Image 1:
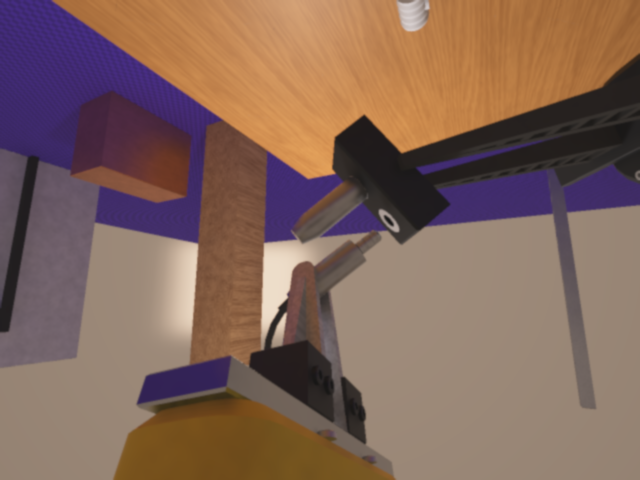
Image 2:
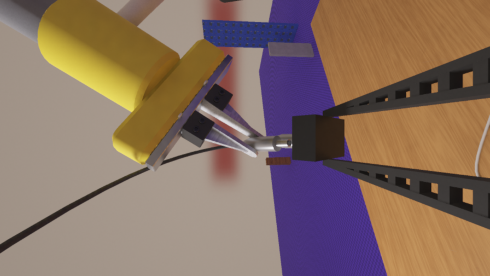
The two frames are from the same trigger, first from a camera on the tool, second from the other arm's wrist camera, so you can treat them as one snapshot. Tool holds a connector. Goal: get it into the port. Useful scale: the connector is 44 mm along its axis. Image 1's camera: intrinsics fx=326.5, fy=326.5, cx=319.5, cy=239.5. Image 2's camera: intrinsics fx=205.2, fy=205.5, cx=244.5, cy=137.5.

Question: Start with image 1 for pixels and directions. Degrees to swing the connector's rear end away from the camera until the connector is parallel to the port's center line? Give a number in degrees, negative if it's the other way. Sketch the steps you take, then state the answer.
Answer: If it were straight, the connector would be seen about 74° from end-on
It's seen about 77° from end-on
Its rear end leans 77 - 74 = 3° farther from the camera, so its tip points closer to the camera
Final answer: -3

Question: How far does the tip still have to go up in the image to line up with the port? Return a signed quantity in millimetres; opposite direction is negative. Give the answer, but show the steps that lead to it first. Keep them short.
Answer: Tip at (378, 234), port at (388, 220)
Gap along the axis ≈ 6.8 mm
Pushed straight in, it lands at (390, 223)
Its miss has a component of 3.4 px down in the image
Scale that way ≈ 2.44 px/mm
Offset = 3.4 / 2.44 = 1.4 mm
Final answer: 1.4

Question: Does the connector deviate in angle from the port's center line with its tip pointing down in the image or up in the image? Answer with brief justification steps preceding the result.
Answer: Tip at (378, 234)
30 mm back along its center line: (320, 279)
If it were straight, that would be at (322, 281)
The difference has a component of 2.7 px up in the image
At about 2.51 px/mm, that's 2.7 / 2.51 = 1.1 mm
Its rear end leans asin(1.1 / 30) = 2° that way, so its tip points down in the image
Final answer: Down
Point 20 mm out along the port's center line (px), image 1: (352, 251)
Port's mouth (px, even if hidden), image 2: (300, 141)
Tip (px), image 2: (290, 143)
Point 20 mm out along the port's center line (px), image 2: (275, 141)
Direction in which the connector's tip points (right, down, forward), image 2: [0.69, -0.04, -0.73]
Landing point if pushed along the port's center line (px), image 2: (299, 143)

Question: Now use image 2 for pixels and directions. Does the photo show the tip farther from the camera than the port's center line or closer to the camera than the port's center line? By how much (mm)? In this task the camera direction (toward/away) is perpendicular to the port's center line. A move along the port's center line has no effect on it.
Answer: Closer, 1.3 mm

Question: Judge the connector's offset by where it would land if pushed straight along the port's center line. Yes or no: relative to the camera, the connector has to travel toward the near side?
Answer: No
